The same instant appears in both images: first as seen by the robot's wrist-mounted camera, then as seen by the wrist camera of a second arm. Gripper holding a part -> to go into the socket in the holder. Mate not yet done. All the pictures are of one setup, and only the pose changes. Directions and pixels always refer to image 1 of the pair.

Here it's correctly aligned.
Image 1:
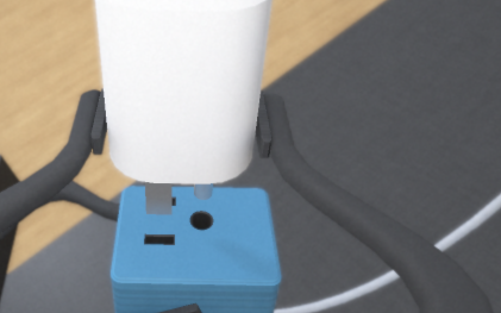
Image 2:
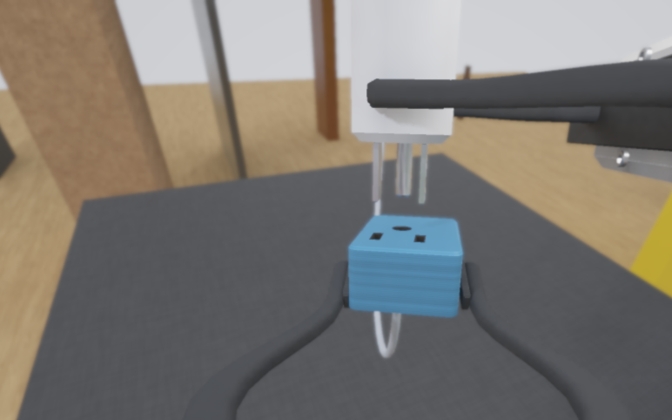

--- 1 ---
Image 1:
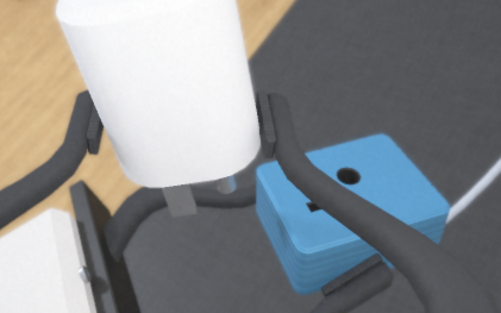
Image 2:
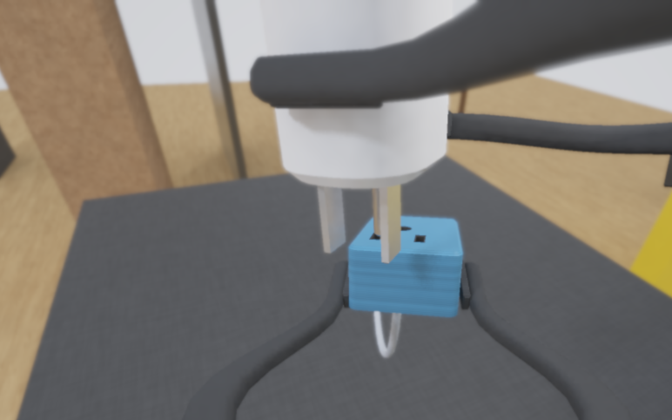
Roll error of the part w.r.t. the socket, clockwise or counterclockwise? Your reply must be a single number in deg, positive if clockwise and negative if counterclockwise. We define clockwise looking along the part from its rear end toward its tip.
15
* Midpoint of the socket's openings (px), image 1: [328, 181]
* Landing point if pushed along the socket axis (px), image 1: [206, 207]
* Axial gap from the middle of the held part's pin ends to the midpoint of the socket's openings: 6 mm
